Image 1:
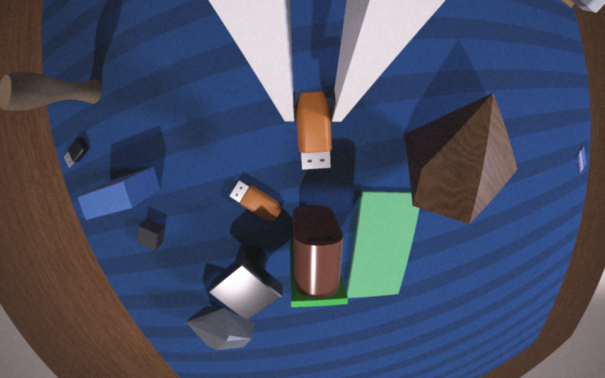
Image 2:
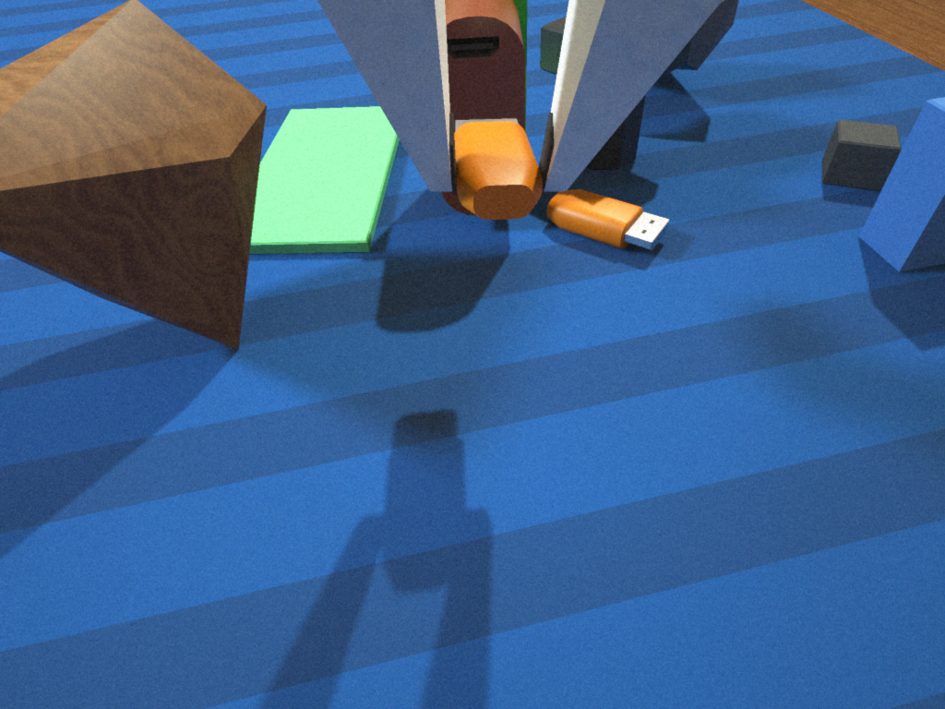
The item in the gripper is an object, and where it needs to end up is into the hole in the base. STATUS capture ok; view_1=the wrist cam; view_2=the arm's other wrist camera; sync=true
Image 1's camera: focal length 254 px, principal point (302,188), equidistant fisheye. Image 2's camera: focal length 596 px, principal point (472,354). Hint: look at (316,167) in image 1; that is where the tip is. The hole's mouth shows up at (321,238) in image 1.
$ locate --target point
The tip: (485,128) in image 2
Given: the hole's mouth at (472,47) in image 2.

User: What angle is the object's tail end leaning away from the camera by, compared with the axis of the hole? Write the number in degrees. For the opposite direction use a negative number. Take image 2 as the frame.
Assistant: -6
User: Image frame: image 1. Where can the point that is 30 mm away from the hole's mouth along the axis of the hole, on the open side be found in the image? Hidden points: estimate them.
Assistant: (322,184)
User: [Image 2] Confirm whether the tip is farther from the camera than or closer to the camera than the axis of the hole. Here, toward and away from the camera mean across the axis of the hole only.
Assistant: Farther
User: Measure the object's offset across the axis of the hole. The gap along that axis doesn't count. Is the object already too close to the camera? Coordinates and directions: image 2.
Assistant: No
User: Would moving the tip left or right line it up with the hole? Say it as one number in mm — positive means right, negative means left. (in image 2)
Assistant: -2.8
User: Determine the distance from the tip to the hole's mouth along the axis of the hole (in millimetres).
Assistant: 37.6 mm
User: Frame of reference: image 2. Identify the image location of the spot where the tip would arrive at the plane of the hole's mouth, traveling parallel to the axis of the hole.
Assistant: (483,65)
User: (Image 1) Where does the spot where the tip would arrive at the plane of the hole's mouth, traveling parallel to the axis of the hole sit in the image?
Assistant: (315,234)
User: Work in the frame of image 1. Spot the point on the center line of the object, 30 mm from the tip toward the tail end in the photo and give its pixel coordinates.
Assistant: (312,107)
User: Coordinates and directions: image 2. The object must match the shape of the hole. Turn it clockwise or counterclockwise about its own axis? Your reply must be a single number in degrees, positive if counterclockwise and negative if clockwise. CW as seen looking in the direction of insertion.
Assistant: +3
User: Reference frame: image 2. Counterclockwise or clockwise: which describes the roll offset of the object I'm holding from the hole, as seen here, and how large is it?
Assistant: Clockwise, 3°.
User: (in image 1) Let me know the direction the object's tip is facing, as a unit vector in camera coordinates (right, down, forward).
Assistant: [0.07, 0.92, 0.38]
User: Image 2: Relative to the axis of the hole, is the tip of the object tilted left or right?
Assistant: Left
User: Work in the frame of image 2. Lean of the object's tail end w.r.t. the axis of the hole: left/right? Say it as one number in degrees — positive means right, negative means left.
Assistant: +4
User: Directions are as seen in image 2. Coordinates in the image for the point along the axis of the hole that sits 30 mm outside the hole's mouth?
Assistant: (472,94)
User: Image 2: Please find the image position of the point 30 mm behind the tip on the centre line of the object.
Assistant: (499,184)
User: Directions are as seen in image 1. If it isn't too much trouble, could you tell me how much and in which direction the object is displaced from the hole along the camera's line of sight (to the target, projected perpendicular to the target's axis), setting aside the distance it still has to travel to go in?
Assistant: 4.4 mm away from the camera
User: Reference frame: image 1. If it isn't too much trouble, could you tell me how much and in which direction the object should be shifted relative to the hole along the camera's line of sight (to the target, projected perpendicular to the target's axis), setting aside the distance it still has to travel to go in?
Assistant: 4.4 mm toward the camera
